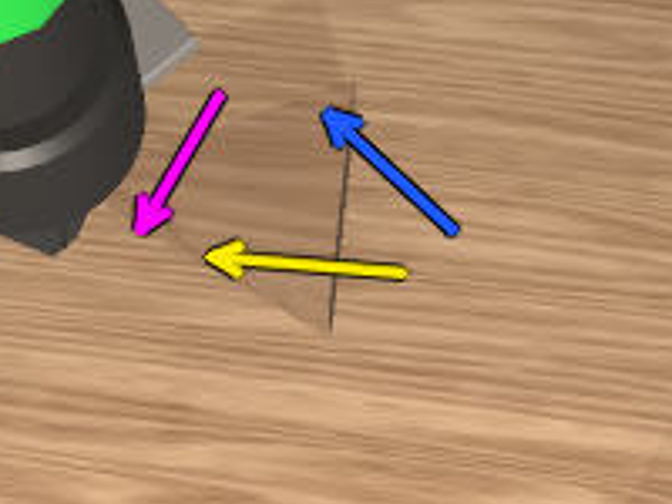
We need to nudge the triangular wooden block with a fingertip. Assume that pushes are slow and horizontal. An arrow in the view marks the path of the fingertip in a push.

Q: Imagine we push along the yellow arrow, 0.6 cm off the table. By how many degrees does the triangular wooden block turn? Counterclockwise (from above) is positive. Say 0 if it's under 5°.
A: -54
